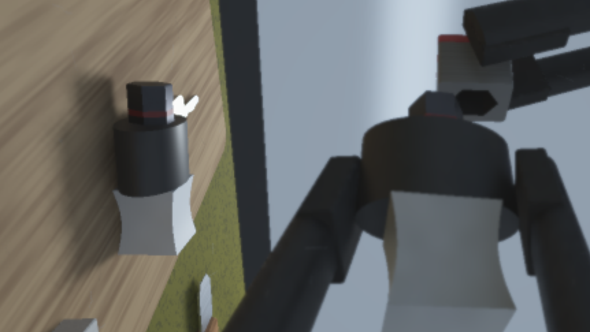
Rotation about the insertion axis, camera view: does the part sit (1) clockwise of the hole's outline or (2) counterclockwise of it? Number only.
1
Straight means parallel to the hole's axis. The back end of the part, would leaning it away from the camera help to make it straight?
Yes
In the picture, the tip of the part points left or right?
left
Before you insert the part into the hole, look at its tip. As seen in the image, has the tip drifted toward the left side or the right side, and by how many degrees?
The left side, 2 degrees
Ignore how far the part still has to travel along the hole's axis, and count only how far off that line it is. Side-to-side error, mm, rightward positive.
-13.7 mm
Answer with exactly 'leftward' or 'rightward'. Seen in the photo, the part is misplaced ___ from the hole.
leftward
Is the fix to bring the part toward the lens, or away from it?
Away from the lens, 15.7 mm.
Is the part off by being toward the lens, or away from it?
Toward the lens, 15.7 mm.
